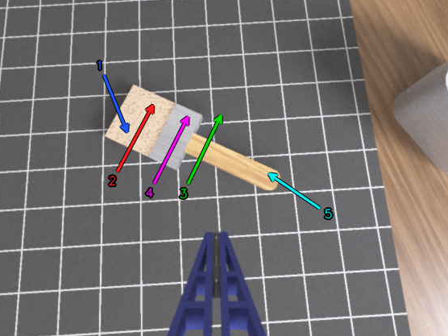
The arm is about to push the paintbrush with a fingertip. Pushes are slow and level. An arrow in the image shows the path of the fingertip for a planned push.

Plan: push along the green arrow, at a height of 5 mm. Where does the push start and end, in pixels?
From [188, 183] to [220, 116]

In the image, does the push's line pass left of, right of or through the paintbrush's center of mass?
Right of it

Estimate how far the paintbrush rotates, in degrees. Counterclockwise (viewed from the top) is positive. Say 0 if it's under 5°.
37
